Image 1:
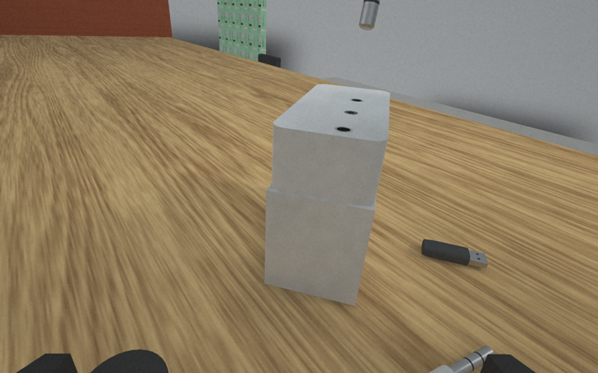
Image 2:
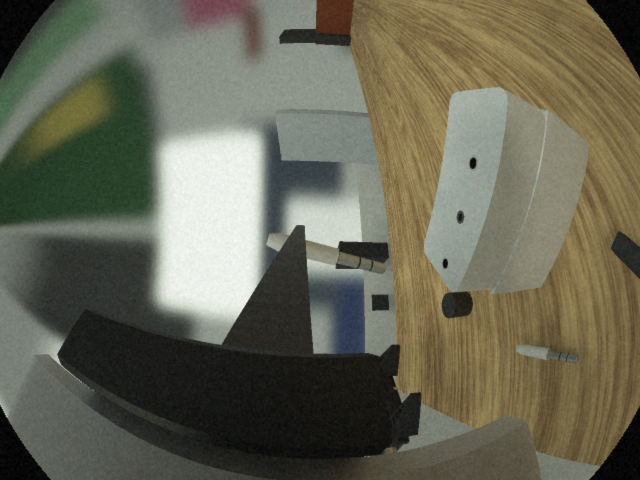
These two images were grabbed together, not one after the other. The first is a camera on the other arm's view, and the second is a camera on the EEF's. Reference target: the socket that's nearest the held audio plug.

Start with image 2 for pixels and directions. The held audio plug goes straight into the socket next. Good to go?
No. Swing the held audio plug's tail end 11.8 degrees down in the image and 12.1 degrees farther from the camera, pivoting on its tip. Move the held audio plug 3 mm up in the image and 2 mm farther from the camera. Then guide it straight in.
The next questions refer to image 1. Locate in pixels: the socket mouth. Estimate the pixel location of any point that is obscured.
(343, 129)
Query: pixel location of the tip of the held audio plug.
(365, 28)
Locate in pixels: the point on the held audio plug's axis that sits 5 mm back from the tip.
(368, 15)
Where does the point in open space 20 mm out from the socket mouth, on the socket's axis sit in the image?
(349, 86)
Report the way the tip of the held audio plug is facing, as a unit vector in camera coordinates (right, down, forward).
[-0.18, 0.96, 0.22]
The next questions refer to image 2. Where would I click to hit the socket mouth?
(445, 263)
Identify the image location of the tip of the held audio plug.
(383, 269)
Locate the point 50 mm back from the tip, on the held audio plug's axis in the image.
(299, 247)
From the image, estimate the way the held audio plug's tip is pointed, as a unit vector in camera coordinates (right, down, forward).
[0.95, 0.26, 0.20]
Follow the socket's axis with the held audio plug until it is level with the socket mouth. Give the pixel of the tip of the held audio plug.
(446, 268)
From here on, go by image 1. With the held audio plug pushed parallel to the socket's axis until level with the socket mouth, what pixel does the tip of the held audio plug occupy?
(350, 131)
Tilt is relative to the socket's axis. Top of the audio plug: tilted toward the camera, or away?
Away
